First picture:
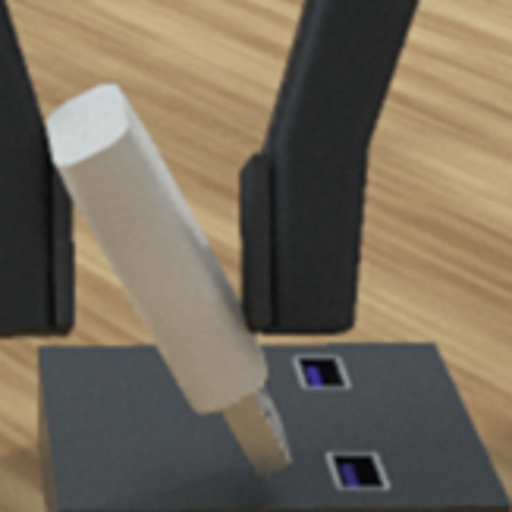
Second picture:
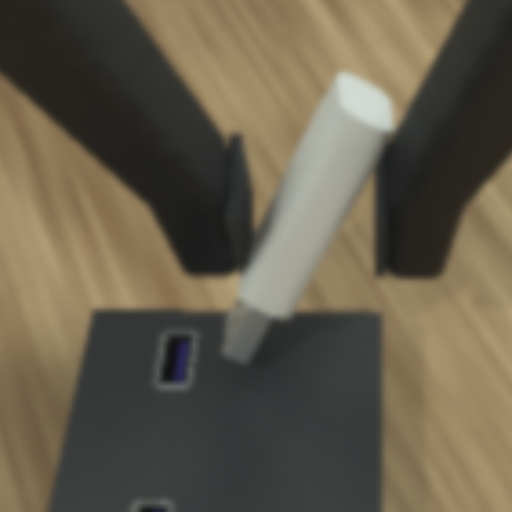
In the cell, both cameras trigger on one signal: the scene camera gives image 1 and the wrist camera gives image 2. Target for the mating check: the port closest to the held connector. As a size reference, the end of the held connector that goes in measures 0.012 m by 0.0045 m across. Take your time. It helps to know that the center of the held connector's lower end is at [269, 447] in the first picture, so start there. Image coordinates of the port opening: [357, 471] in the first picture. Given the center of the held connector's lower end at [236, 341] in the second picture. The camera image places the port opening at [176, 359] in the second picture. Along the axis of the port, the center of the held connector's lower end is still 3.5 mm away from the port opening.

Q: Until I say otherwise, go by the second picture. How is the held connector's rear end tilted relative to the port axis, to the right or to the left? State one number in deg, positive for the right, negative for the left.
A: 30
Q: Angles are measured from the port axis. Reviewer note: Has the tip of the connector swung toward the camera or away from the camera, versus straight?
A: The tip has swung 6° toward the camera.
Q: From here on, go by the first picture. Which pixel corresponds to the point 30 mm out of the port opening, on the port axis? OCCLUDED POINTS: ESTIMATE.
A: [367, 228]
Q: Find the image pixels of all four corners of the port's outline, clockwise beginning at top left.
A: [330, 454], [372, 453], [385, 488], [342, 489]
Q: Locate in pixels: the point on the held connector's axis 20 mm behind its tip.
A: [196, 319]
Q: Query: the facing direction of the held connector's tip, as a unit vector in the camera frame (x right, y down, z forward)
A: [0.44, 0.69, 0.57]
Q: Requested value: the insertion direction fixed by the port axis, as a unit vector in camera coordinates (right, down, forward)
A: [-0.01, 0.91, 0.42]
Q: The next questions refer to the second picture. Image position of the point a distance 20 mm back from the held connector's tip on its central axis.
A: [285, 250]
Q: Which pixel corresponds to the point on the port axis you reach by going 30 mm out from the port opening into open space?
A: [150, 224]
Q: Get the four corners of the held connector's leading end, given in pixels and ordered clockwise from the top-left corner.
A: [226, 317], [249, 327], [246, 365], [222, 356]
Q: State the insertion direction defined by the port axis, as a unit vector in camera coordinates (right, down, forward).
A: [0.00, 0.59, 0.80]
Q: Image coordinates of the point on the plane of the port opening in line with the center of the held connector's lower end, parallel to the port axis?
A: [238, 355]
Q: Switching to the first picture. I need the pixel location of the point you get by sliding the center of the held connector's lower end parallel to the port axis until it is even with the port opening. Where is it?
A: [268, 475]
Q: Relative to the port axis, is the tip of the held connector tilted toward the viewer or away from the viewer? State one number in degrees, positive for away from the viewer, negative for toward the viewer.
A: 16
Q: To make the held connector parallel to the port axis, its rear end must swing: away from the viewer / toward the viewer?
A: Away
